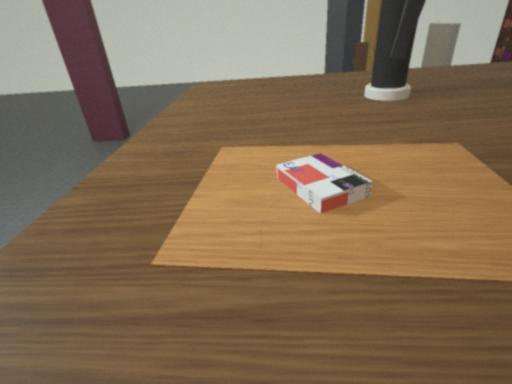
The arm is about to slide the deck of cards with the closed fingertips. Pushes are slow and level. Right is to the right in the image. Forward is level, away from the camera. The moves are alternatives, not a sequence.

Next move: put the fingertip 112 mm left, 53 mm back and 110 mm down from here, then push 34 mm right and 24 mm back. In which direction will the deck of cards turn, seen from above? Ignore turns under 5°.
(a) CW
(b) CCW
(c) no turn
b

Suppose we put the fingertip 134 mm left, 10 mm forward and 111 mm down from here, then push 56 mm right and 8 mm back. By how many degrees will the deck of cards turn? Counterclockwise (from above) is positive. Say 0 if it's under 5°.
-18

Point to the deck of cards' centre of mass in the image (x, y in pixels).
(320, 179)

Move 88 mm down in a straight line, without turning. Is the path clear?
Yes

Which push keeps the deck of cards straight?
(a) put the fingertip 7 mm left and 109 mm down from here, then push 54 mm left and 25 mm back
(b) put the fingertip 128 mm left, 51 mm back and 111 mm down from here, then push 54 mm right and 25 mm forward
(a)

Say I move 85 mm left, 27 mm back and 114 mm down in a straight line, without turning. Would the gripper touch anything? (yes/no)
yes

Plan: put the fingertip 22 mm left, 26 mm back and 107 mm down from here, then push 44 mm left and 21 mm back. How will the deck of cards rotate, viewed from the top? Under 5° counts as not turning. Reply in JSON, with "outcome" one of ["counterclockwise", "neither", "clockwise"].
{"outcome": "clockwise"}

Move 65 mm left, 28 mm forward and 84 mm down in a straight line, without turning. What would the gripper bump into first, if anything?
Nothing

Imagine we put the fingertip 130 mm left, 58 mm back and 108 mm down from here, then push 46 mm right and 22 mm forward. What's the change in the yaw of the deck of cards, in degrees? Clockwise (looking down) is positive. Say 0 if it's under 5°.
0

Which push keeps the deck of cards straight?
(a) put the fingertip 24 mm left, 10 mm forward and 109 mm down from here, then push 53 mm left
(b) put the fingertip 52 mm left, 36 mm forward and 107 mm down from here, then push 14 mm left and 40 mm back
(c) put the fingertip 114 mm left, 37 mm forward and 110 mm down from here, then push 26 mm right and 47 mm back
(c)

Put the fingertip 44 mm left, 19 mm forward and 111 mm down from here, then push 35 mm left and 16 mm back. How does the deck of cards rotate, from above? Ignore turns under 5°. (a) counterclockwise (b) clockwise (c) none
a

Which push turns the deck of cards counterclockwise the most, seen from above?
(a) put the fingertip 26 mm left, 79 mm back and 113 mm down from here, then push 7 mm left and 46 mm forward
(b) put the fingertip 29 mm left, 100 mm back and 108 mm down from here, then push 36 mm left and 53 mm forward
(a)

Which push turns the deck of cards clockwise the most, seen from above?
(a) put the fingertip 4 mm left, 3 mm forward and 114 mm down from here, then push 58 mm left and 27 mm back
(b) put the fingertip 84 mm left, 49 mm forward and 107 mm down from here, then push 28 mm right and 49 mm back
(b)

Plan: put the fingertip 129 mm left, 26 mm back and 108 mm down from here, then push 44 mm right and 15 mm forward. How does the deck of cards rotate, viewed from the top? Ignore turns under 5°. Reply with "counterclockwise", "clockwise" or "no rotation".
clockwise
